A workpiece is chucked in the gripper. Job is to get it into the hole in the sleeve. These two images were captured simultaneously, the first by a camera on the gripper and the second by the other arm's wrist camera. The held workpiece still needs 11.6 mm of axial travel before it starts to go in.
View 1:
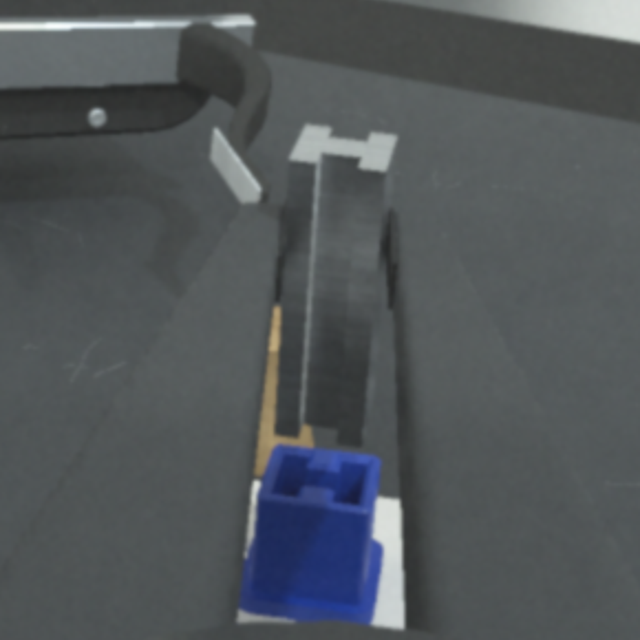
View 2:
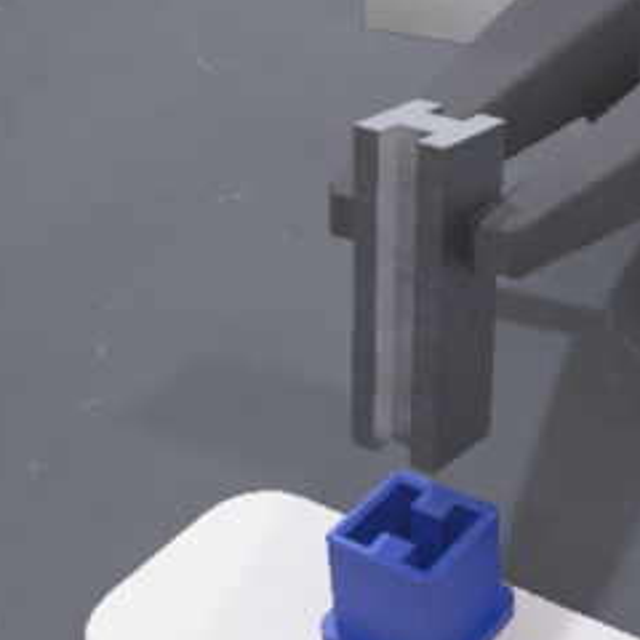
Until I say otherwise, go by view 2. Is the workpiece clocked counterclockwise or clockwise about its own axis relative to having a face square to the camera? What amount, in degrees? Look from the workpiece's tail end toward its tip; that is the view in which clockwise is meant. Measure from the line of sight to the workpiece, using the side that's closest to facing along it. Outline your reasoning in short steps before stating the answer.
Across its tip, its midline runs from (382, 422) to (462, 454)
Square to the camera, that would run from (372, 437) to (470, 439)
So it's rolled about 35° clockwise
So: clockwise, 35 degrees
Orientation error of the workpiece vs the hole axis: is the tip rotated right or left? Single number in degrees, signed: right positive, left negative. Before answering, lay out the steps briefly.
Tip at (421, 438)
30 mm back along its center line: (427, 229)
If it were straight, that would be at (409, 240)
The difference has a component of 18.5 px right
At about 8.15 px/mm, that's 18.5 / 8.15 = 2.3 mm
Its tail end leans asin(2.3 / 30) = 4° that way, so its tip points left
So: -4
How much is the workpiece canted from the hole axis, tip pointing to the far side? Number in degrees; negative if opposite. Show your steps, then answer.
If it were straight, the workpiece would be seen about 53° from end-on
It's seen about 59° from end-on
Its tail end leans 59 - 53 = 6° to the far side, so its tip points to the near side
So: -6
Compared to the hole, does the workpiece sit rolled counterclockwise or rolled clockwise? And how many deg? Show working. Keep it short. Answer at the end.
Across its tip, its midline runs from (382, 422) to (462, 454)
Matched to the hole, that would run from (381, 423) to (462, 453)
So it's rolled about 1° clockwise
So: clockwise, 1 degree
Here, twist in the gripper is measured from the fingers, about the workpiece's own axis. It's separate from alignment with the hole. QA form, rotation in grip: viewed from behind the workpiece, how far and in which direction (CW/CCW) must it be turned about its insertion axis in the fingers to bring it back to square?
8° CCW
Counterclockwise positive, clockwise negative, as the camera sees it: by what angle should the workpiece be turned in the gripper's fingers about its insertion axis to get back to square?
8°
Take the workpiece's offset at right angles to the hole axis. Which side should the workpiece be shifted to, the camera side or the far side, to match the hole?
The camera side, 2.8 mm.
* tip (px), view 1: (324, 417)
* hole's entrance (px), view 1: (320, 475)
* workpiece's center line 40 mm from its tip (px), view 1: (342, 173)
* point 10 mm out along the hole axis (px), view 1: (325, 416)
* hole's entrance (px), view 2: (412, 521)
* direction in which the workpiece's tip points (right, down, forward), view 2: [-0.04, 0.92, 0.40]
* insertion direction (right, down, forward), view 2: [0.03, 0.87, 0.50]
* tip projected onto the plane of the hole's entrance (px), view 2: (425, 506)
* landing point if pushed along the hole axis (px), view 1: (318, 486)
